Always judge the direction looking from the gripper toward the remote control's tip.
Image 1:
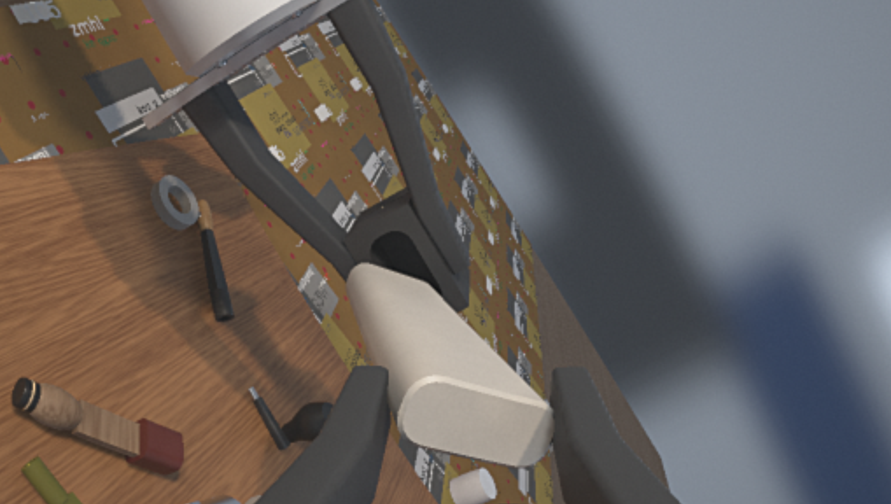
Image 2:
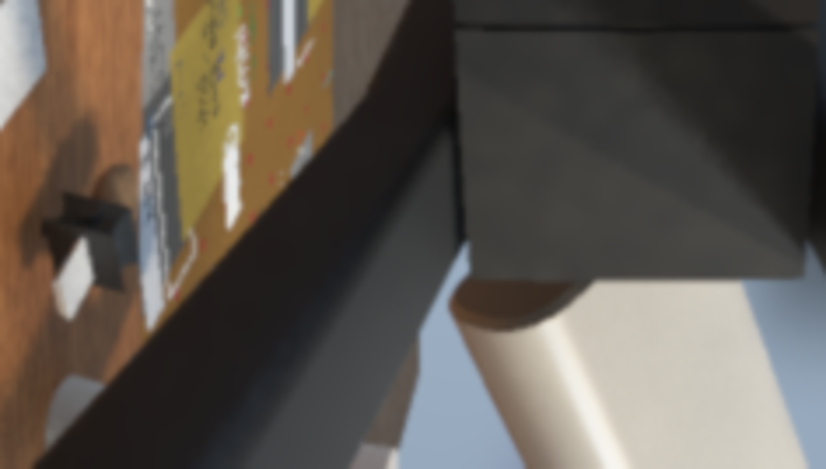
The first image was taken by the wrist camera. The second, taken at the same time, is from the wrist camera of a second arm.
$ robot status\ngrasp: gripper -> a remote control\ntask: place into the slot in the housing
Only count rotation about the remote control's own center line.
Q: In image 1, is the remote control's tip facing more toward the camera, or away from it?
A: away

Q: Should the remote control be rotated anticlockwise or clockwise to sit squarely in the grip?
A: anticlockwise

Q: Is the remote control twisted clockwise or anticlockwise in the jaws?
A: clockwise
